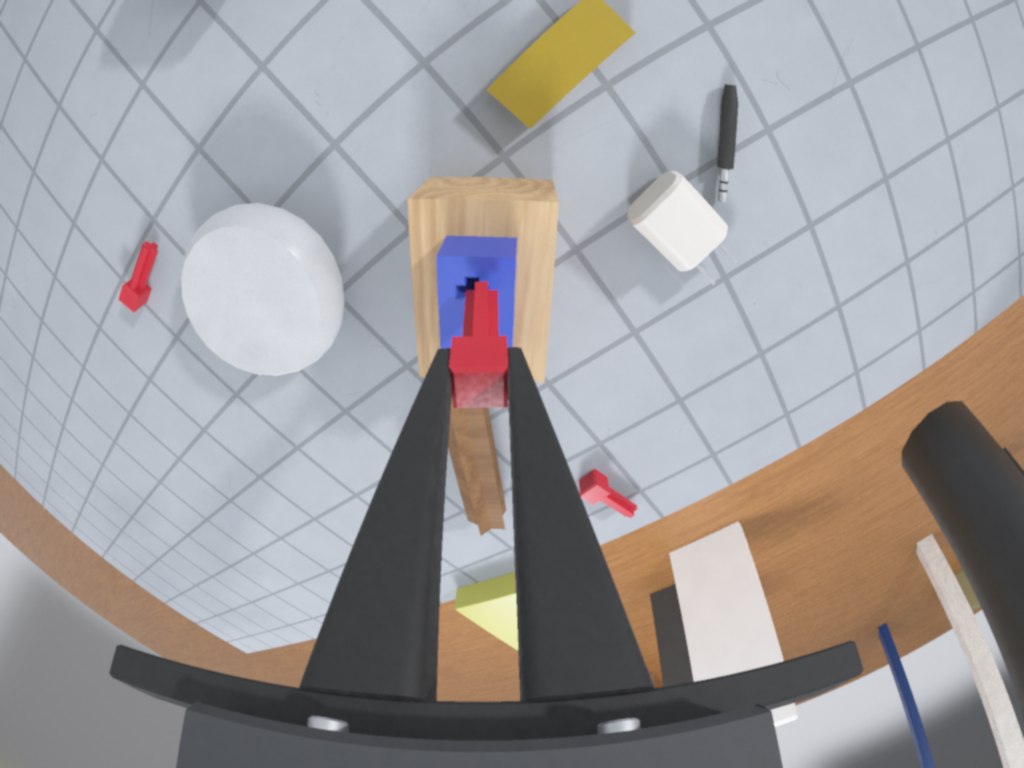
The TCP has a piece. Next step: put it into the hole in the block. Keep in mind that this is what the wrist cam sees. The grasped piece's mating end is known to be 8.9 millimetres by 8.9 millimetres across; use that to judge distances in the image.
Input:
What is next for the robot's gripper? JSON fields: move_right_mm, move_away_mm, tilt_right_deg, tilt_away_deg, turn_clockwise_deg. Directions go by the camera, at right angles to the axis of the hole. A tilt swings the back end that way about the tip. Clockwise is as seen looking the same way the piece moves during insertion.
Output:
{"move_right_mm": -2.9, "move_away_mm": 2.3, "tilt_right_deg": -6, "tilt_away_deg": -6, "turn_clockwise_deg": 1}
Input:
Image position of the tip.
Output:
[482, 294]
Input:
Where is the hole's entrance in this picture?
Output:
[472, 292]
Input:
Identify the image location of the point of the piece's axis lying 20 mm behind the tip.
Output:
[480, 337]
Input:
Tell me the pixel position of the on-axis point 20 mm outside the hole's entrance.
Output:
[464, 324]
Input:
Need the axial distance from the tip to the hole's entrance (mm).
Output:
4.7 mm
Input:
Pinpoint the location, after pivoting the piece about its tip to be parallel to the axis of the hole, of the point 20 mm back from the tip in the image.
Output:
[475, 328]
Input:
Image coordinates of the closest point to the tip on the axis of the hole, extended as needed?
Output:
[470, 299]
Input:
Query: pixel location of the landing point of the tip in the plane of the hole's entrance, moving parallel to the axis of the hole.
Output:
[483, 287]
